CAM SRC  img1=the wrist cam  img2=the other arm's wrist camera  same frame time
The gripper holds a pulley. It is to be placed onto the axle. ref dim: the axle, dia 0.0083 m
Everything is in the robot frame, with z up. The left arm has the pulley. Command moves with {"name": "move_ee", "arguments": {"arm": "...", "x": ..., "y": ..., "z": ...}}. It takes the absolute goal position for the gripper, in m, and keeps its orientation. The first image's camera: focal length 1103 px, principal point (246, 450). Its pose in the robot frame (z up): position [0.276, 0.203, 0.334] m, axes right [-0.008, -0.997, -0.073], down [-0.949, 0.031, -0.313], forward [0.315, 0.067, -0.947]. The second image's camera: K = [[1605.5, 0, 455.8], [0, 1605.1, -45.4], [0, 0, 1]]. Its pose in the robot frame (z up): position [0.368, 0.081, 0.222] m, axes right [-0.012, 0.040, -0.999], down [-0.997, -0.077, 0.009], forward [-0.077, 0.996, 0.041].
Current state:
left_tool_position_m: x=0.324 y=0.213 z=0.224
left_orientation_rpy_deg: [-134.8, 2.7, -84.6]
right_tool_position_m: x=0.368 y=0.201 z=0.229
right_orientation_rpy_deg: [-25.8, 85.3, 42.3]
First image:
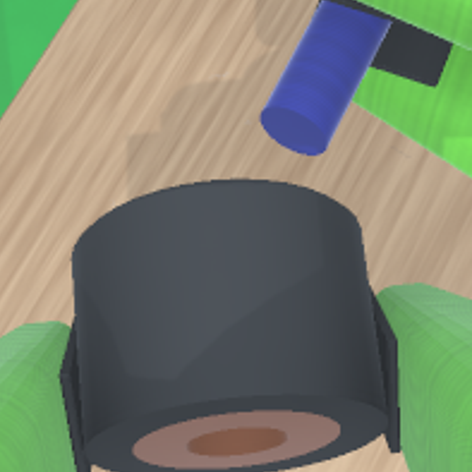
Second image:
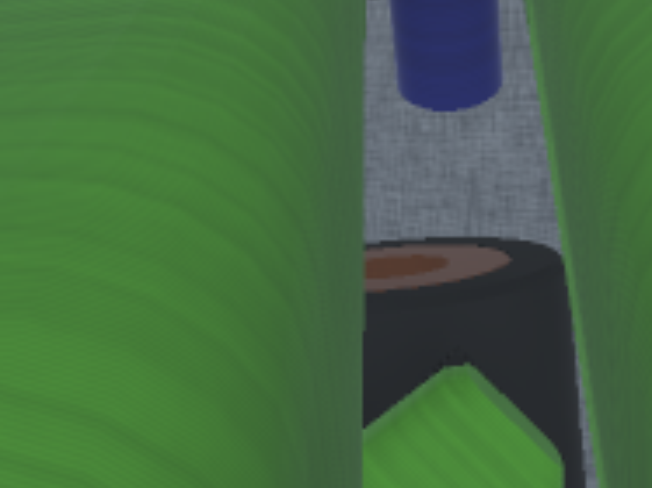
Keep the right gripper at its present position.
{"name": "move_ee", "arguments": {"arm": "right", "x": 0.368, "y": 0.201, "z": 0.229}}

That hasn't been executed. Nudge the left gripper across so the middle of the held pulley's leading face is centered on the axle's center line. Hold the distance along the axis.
{"name": "move_ee", "arguments": {"arm": "left", "x": 0.324, "y": 0.213, "z": 0.218}}
